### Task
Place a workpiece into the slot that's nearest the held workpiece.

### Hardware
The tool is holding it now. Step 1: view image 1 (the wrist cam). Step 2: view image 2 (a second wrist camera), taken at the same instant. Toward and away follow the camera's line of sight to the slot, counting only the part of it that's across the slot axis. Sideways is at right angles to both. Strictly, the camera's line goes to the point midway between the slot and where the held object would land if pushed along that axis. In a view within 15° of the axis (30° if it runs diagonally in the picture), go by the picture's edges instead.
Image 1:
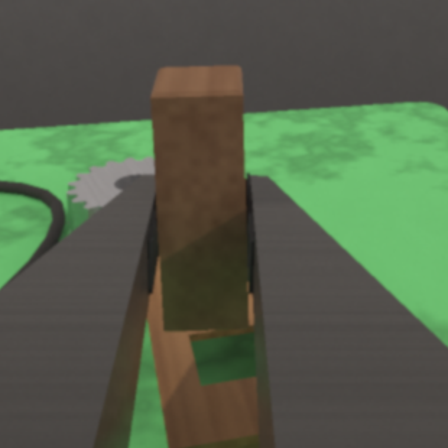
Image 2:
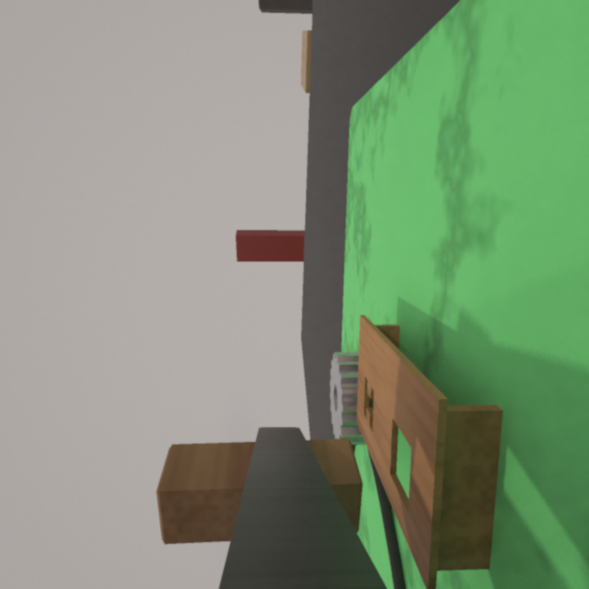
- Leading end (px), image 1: (207, 307)
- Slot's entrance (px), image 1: (234, 352)
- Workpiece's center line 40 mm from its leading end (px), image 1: (200, 125)
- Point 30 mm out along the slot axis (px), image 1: (230, 222)
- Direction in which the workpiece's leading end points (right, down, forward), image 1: [0.02, 0.97, 0.25]
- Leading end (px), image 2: (354, 484)
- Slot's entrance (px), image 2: (399, 462)
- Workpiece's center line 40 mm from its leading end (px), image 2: (203, 490)
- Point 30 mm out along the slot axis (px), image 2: (288, 464)
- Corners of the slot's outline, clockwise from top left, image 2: (392, 417), (411, 448), (408, 512), (390, 474)
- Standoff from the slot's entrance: 12.2 mm
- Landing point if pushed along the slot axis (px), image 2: (400, 483)
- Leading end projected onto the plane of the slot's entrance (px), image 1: (209, 359)

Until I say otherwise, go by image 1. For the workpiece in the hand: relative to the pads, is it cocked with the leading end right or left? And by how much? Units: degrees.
Right, 2°

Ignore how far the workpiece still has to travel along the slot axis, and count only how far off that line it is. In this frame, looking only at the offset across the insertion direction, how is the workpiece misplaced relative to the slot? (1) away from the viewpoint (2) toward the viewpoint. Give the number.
2

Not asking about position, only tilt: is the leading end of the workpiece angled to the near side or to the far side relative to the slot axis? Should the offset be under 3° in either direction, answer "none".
none

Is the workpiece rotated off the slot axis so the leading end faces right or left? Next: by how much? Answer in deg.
0°

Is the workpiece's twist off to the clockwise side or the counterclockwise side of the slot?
clockwise

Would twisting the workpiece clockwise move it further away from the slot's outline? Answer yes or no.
Yes

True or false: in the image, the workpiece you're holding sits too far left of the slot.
True

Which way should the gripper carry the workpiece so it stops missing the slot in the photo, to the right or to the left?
It should carry it to the right.
